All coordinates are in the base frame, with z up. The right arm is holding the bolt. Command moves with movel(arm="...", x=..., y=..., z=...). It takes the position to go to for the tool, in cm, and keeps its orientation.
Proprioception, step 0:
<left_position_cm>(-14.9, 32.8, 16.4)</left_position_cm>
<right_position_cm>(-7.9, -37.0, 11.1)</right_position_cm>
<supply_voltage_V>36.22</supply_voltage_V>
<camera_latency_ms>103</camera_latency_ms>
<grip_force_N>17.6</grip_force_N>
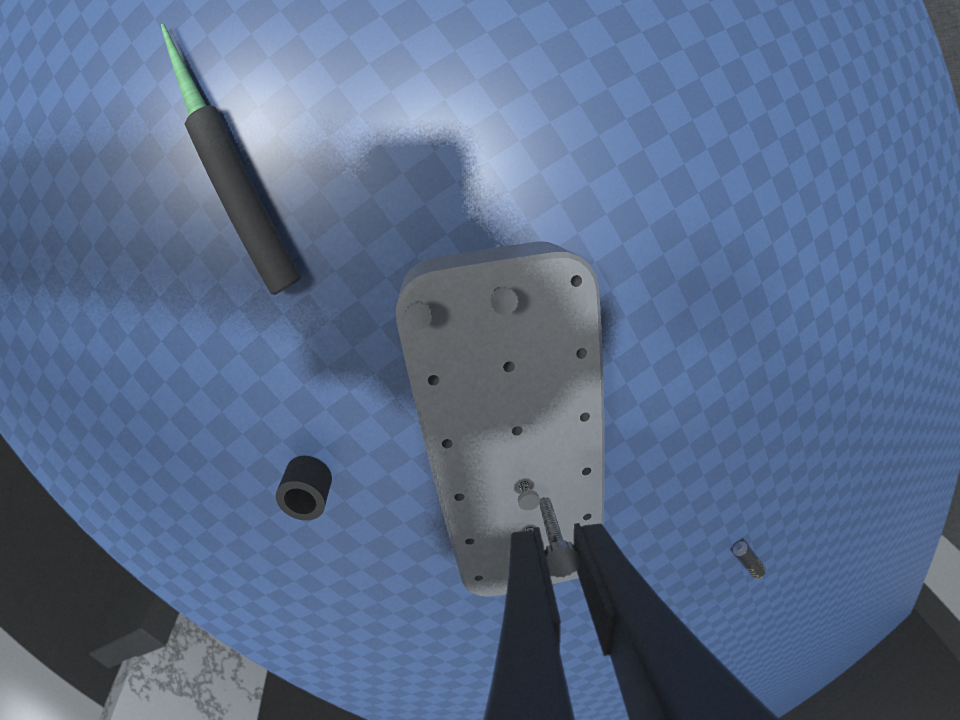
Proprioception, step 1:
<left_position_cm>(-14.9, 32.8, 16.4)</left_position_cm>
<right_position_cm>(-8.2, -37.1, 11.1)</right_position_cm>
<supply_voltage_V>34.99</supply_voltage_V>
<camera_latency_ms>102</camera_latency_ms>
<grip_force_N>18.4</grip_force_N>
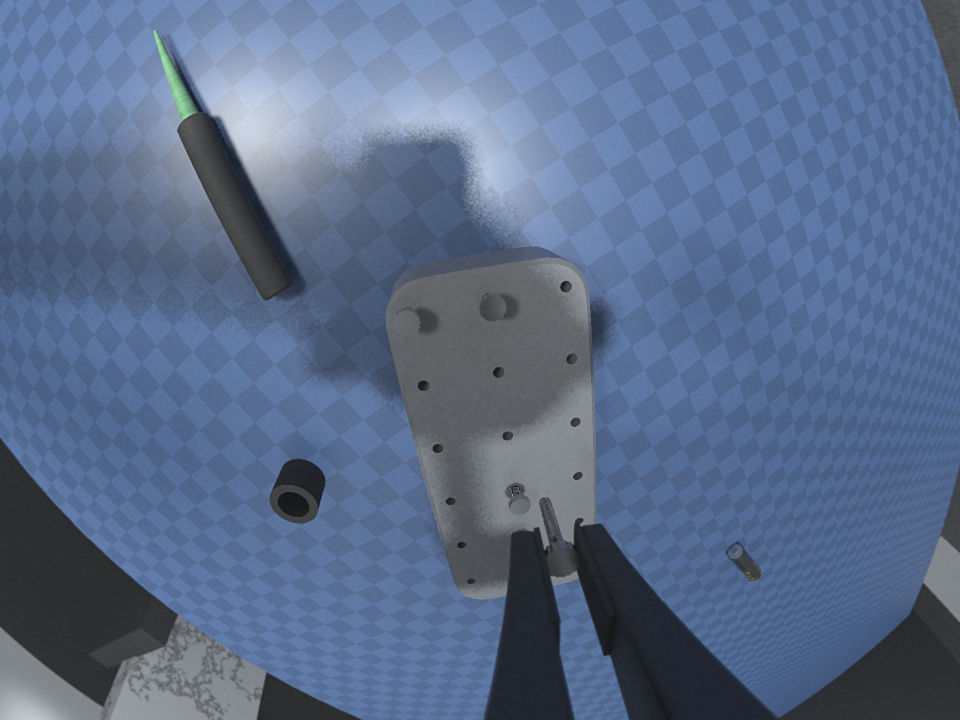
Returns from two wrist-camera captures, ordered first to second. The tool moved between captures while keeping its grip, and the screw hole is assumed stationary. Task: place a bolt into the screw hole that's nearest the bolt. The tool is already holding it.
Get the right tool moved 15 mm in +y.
movel(arm="right", x=-8.2, y=-35.6, z=11.1)
